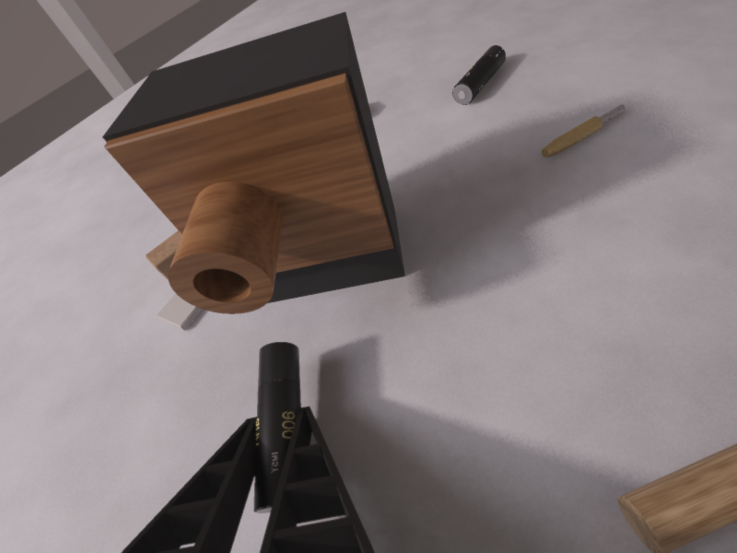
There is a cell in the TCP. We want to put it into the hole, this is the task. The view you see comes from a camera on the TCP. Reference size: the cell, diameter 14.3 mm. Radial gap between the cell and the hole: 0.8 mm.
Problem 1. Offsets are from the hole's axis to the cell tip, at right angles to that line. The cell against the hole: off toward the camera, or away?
away

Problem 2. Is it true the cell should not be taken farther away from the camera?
Yes

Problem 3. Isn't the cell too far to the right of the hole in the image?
Yes

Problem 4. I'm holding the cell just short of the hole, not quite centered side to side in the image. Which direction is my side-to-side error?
Rightward.

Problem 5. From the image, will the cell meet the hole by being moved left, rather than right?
Yes

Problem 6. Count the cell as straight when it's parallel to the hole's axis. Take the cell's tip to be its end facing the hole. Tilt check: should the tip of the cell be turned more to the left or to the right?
right

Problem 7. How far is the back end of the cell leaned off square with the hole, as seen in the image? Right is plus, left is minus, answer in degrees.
6°
